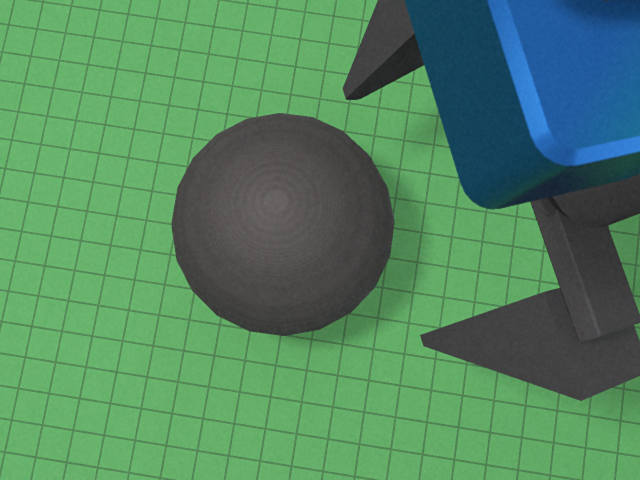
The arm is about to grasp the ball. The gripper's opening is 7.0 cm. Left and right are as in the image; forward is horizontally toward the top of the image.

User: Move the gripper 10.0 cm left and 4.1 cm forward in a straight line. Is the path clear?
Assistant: No.
